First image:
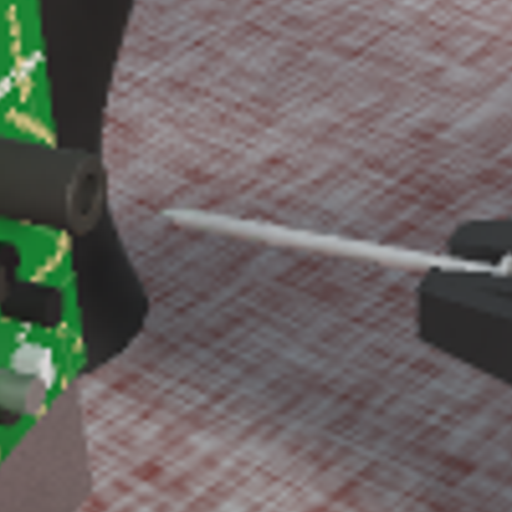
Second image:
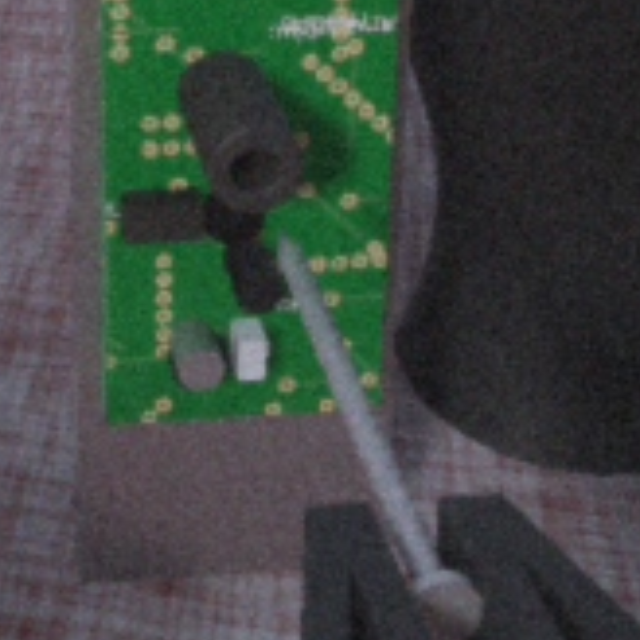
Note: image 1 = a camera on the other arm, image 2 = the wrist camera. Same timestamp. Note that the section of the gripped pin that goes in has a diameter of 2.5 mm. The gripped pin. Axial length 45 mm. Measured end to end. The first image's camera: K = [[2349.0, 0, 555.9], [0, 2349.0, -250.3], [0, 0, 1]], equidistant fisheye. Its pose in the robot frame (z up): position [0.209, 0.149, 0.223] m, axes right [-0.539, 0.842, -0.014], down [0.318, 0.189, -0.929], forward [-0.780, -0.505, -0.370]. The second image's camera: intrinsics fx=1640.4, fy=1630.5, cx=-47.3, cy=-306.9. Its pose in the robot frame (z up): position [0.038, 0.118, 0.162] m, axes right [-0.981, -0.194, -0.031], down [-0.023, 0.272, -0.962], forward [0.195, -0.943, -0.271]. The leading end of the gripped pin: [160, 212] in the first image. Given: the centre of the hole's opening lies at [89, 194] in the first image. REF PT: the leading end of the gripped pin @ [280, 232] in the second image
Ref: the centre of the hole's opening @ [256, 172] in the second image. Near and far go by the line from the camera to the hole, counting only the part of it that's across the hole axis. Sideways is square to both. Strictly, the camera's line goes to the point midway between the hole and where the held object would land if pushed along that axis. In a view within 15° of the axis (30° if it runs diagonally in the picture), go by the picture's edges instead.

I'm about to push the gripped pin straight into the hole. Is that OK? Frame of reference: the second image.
Yes. It's lined up and straight, so slide it straight in.
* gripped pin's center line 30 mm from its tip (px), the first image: [390, 257]
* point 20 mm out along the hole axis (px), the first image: [237, 224]
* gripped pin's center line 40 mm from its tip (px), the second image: [420, 559]
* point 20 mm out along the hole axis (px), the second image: [309, 295]
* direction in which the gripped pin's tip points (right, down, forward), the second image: [-0.06, -0.27, 0.96]
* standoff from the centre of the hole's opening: 9.7 mm
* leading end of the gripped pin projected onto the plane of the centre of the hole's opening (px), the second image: [256, 177]
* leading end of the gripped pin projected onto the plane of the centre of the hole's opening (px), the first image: [90, 198]
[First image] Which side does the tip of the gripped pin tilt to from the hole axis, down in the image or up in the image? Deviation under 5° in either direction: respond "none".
none
